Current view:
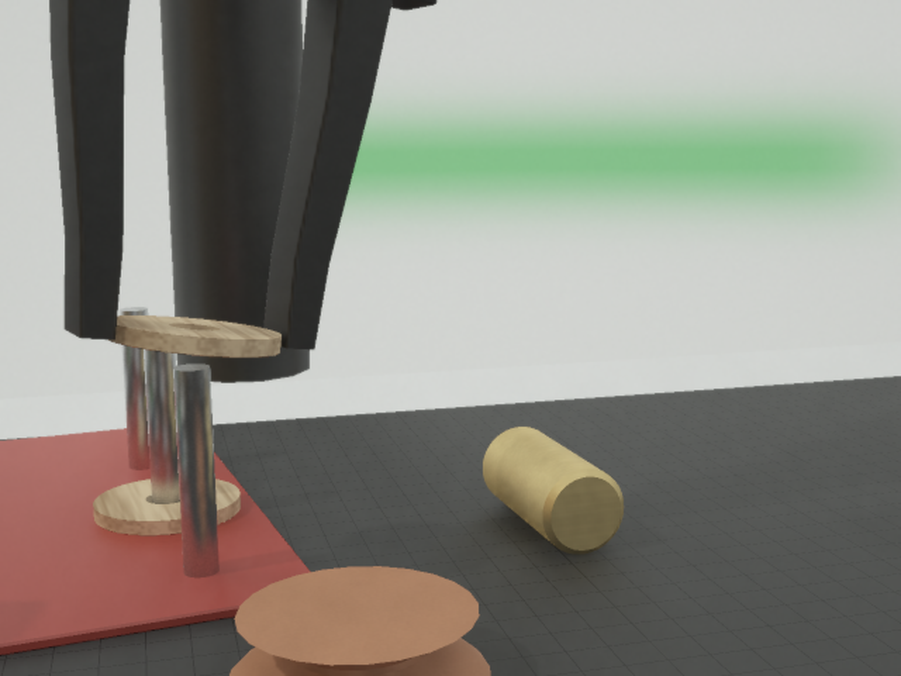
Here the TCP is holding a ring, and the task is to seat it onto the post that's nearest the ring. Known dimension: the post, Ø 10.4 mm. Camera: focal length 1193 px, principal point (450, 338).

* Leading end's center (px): (193, 344)
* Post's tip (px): (191, 367)
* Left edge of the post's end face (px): (173, 368)
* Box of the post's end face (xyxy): [173, 363, 209, 371]
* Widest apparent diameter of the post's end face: 37 px
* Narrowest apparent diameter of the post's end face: 7 px
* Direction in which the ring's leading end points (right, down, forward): [-0.11, 0.99, 0.09]
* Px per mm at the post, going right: 3.6
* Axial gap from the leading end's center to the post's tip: 7.4 mm
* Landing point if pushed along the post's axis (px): (194, 370)
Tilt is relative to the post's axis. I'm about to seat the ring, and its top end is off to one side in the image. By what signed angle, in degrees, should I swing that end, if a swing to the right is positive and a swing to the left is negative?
-8°
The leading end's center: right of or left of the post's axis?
Right
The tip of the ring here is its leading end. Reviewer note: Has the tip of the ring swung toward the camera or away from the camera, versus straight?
The tip has swung 3° toward the camera.
